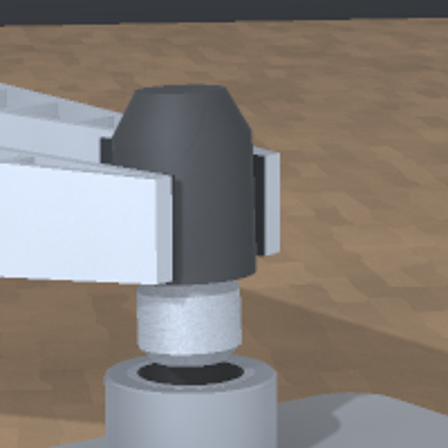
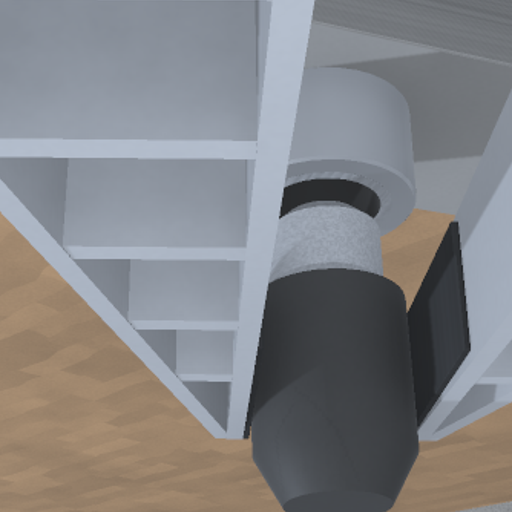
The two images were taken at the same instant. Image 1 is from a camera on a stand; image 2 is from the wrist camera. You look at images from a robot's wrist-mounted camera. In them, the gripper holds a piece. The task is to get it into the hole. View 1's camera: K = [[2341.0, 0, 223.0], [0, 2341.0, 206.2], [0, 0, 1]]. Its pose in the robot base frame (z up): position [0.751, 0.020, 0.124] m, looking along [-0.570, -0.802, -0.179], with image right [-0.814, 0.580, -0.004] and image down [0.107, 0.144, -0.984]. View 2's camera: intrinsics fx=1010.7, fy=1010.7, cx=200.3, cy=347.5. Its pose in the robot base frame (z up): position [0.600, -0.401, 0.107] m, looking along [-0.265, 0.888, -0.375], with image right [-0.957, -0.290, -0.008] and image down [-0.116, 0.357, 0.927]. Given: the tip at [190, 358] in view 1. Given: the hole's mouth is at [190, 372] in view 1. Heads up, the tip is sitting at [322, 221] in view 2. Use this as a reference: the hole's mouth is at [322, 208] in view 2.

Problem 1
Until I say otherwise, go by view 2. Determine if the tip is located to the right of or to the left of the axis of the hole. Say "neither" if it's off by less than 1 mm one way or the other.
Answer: neither

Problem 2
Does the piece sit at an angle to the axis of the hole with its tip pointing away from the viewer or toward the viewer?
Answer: away

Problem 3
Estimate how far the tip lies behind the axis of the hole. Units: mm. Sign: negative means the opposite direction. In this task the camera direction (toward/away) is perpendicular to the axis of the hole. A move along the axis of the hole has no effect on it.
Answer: 0

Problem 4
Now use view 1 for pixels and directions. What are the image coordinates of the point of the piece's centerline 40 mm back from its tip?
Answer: [181, 110]

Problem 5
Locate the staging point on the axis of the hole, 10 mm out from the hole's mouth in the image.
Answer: [190, 311]

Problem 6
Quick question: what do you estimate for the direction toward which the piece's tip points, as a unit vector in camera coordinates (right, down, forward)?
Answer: [0.04, 0.99, 0.15]

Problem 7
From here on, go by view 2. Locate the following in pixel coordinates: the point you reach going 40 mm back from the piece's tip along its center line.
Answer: [336, 481]

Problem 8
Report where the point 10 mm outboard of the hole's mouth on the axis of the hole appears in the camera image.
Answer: [324, 268]

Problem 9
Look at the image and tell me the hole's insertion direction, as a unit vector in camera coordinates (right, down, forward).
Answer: [0.01, -0.93, 0.37]

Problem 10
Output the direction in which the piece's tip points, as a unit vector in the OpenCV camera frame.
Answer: [0.00, -0.91, 0.42]

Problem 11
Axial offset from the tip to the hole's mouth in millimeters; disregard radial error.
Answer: 2 mm

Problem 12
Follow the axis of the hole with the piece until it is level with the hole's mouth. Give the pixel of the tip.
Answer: [321, 208]

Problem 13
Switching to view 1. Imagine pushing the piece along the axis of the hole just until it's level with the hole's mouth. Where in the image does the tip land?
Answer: [190, 372]

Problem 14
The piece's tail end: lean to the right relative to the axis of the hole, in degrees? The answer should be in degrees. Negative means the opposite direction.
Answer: -2

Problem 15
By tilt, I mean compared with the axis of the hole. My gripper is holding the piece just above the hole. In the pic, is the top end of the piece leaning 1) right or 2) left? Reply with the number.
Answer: 2

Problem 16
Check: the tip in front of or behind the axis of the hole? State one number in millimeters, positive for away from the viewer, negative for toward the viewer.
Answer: 0
